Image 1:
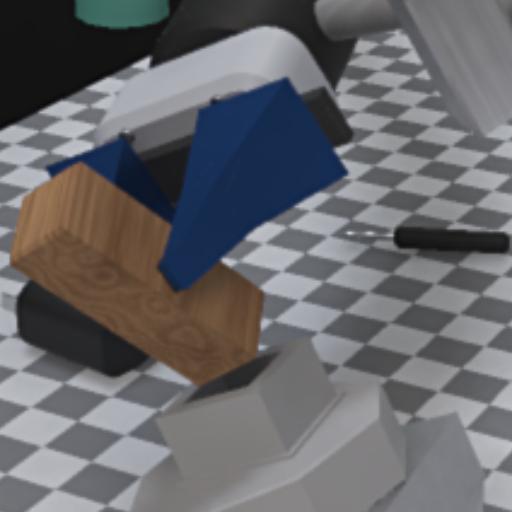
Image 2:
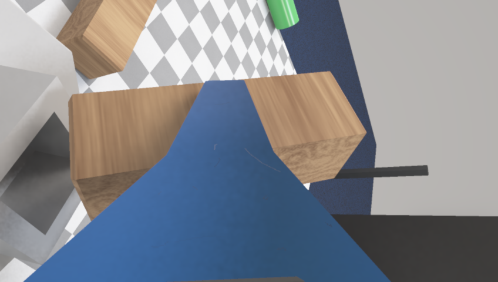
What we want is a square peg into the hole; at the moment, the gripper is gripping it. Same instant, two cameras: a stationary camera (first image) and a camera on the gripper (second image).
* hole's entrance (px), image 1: (232, 377)
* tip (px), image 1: (234, 341)
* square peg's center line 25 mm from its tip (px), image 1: (171, 298)
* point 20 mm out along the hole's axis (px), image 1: (203, 317)
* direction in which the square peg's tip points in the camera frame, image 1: [0.66, 0.47, 0.59]
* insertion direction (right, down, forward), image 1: [0.40, 0.87, 0.28]
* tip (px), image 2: (79, 163)
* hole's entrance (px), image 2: (49, 175)
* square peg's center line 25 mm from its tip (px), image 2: (182, 148)
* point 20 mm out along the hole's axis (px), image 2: (119, 191)
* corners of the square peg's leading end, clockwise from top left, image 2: (68, 101), (86, 152), (90, 220), (70, 178)
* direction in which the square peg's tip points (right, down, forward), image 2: [-0.94, 0.15, -0.32]
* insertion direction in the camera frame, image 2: [-0.97, -0.20, 0.13]
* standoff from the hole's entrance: 11.0 mm
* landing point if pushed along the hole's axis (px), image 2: (39, 154)
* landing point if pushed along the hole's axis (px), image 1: (250, 374)

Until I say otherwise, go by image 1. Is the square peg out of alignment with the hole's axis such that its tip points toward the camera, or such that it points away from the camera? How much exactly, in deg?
21.5 degrees away

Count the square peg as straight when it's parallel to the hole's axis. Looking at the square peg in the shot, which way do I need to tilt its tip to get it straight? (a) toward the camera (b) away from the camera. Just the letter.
a

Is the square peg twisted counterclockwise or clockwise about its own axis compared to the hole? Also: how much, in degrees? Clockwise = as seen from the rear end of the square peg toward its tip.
0.0 degrees

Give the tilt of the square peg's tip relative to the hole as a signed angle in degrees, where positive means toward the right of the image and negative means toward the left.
+25.5°

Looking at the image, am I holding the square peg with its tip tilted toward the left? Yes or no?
No

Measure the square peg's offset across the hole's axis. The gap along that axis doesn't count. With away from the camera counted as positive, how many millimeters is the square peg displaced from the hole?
-5.6 mm

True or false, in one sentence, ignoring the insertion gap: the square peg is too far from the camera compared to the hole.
False, it is not too far from the camera.
